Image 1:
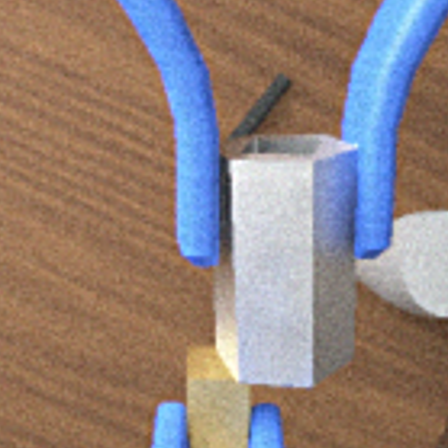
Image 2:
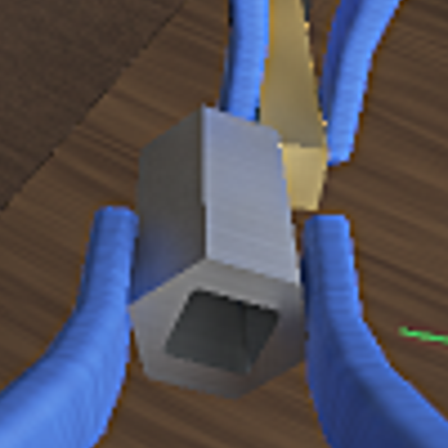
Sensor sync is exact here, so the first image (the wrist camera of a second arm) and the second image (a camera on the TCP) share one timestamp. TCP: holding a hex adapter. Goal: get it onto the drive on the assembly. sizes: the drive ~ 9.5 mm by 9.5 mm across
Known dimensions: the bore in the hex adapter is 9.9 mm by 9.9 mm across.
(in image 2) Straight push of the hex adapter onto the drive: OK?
Not yet. Tilt the hex adapter's rear end 2 deg to the near side, pivoting on its leading end. Turn it 13 deg counterclockwise, as seen from its rear end. Move the hex adapter 9.6 mm right and 1.5 mm to the far side. Then guide it straight on.
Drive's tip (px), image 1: [219, 362]
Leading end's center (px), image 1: [284, 357]
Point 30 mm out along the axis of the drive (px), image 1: [219, 168]
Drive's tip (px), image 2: [288, 176]
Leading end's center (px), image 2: [215, 171]
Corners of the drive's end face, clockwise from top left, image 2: [258, 141], [330, 150], [316, 210], [247, 202]
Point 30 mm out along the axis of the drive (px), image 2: [302, 317]
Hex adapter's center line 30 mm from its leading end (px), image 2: [220, 320]
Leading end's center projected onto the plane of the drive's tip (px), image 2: [215, 169]
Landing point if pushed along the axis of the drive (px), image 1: [284, 360]

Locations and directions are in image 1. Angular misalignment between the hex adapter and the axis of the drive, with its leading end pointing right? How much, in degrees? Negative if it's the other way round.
2

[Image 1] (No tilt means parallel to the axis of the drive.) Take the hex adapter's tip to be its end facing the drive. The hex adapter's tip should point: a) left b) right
a
